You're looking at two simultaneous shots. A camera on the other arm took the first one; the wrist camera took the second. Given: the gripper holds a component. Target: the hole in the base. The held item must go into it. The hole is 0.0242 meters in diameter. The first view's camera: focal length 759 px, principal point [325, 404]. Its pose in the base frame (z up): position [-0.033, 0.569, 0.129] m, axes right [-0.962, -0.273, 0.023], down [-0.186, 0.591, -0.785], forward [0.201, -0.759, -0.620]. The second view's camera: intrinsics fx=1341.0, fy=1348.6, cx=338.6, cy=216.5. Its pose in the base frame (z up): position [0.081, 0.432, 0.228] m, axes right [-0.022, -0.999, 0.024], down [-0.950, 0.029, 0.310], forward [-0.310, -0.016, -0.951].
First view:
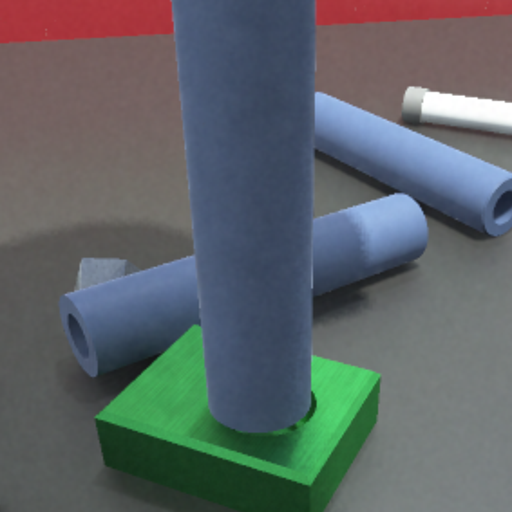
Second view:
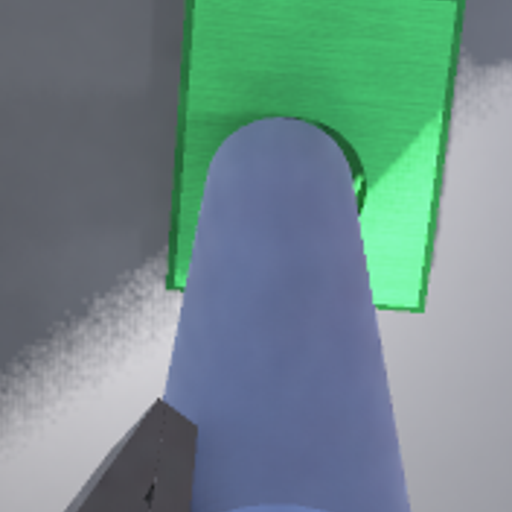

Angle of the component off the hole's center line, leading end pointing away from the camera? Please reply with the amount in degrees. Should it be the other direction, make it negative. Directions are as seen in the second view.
0
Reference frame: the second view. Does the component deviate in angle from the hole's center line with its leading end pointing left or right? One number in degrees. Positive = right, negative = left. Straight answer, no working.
-1
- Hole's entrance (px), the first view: [265, 403]
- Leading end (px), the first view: [259, 400]
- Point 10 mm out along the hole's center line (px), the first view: [264, 368]
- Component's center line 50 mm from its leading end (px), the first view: [251, 194]
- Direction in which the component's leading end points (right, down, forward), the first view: [-0.02, 0.79, 0.61]
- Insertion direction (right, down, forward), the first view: [-0.02, 0.78, 0.62]
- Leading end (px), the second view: [279, 189]
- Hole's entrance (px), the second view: [293, 189]
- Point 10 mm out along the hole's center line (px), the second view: [292, 207]
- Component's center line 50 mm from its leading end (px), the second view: [278, 301]
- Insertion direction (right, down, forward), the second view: [-0.02, -0.31, 0.95]
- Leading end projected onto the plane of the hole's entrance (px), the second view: [279, 185]
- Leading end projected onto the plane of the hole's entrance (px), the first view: [260, 407]
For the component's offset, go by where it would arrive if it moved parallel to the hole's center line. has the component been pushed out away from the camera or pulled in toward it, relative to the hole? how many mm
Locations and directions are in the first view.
pulled in toward the camera, 2 mm
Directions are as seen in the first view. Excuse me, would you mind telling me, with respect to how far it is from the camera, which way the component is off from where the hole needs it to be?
Too near the camera
